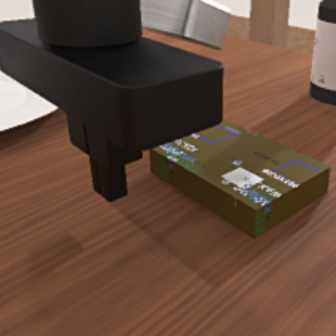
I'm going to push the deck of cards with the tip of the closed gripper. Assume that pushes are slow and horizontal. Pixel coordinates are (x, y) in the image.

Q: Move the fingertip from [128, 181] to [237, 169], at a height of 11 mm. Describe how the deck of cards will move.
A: It slides along with almost no turn.
